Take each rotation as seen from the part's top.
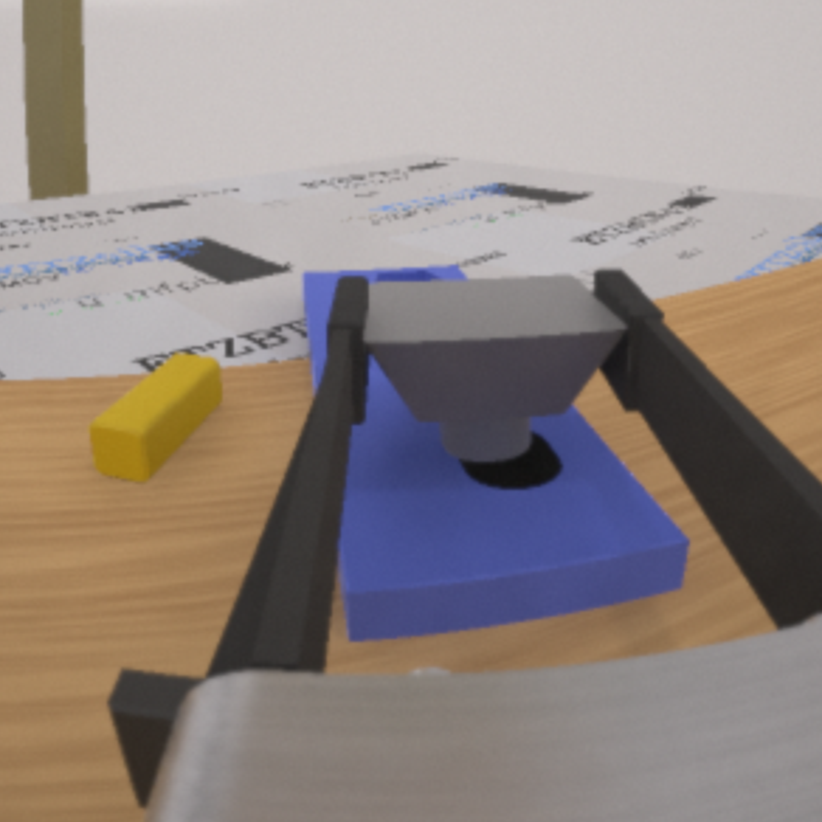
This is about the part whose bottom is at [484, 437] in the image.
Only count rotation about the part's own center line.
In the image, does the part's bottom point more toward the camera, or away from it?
Away

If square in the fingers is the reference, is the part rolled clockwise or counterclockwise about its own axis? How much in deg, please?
0°
